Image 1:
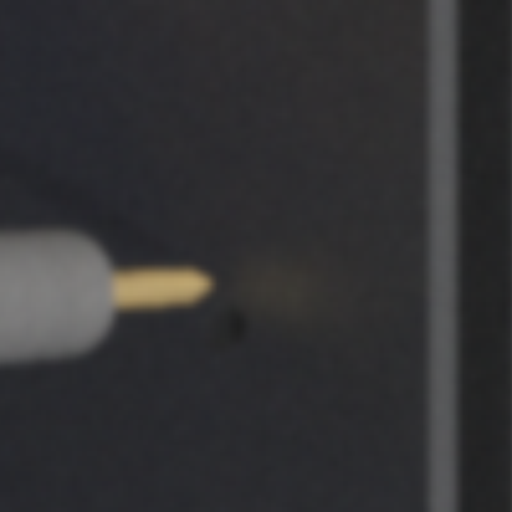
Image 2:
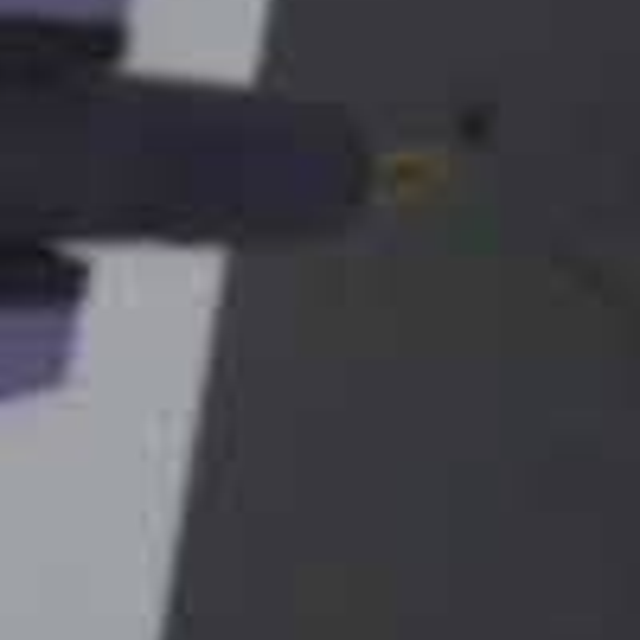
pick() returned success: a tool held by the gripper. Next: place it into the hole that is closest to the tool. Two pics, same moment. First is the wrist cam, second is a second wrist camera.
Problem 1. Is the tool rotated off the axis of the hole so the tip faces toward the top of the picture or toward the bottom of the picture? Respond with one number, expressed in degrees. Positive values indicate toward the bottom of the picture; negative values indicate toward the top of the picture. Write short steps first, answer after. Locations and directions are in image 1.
Tip at x=209, y=284
20 mm back along its center line: x=45, y=294
If it were straight, that would be at x=54, y=280
The difference has a component of 14.9 px toward the bottom of the picture
At about 16.78 px/mm, that's 14.9 / 16.78 = 0.9 mm
Its tail end leans asin(0.9 / 20) = 3° that way, so its tip points toward the top of the picture
=> -3

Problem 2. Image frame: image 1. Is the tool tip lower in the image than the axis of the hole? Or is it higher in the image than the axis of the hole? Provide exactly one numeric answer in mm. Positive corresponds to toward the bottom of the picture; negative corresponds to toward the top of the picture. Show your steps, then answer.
Tip at x=209, y=284, hole at x=223, y=326
Gap along the axis ≈ 1.7 mm
Pushed straight in, it lands at x=220, y=284
Its miss has a component of 41.8 px toward the top of the picture
Scale that way ≈ 14.69 px/mm
Offset = 41.8 / 14.69 = 2.8 mm
=> -2.8

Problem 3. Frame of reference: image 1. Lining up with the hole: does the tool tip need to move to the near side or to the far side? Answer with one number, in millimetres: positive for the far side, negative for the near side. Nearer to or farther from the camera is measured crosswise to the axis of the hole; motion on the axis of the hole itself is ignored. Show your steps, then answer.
Image 1: tip at x=209, y=284, hole at x=223, y=326
Image 2: tip at x=461, y=178, hole at x=482, y=125
Let g be the gap along the axis, d the offset away from image 1's camera, and s the offset downward in image 1
s ≈ -2.8 mm
In image 1 it looks 0.9 mm out along the axis: 0.45 g + 0.89 d + 0.02 s = 0.9
In image 2 it looks 1.1 mm out along the axis: 0.45 g - 0.88 d - 0.17 s = 1.1
Solving: g = 1.8 mm, d = 0.2 mm
=> -0.2

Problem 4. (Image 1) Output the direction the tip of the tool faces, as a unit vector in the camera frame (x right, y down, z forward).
[0.57, -0.04, 0.82]

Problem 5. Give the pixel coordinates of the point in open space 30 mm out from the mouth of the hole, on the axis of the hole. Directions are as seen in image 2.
x=180, y=122

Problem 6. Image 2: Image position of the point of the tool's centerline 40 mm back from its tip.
x=51, y=154

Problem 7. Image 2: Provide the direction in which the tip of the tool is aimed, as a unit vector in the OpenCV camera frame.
[0.51, 0.04, 0.86]

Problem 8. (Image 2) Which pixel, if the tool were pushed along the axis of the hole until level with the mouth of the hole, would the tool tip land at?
x=476, y=177

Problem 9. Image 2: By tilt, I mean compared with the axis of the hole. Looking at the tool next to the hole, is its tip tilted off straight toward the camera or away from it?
Its tip is tilted off away from the camera.

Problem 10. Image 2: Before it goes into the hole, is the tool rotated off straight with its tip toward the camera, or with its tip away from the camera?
It's rotated with its tip away from the camera.

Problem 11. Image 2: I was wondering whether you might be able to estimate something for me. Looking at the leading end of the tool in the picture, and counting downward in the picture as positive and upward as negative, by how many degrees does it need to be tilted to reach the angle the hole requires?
-2°

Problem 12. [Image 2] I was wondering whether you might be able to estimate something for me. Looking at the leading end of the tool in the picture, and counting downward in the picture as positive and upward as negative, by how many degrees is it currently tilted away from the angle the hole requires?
+2°
